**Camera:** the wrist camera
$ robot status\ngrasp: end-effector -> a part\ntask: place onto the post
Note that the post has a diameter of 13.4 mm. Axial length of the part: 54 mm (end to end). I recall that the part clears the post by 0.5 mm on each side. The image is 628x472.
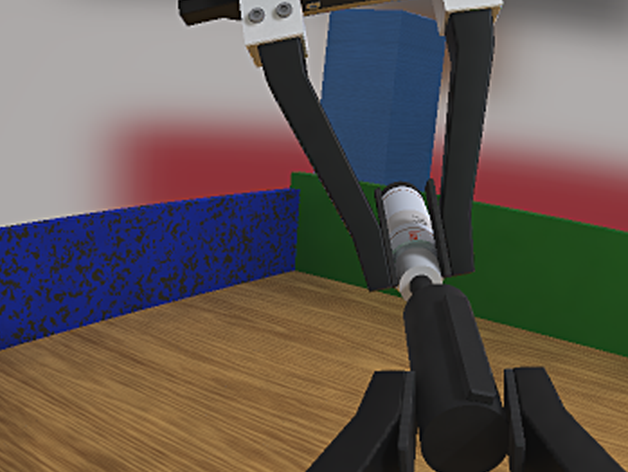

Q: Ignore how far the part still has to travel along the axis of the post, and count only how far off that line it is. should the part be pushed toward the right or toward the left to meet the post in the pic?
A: toward the left
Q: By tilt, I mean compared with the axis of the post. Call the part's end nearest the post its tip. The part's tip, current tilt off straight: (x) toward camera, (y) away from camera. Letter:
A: x
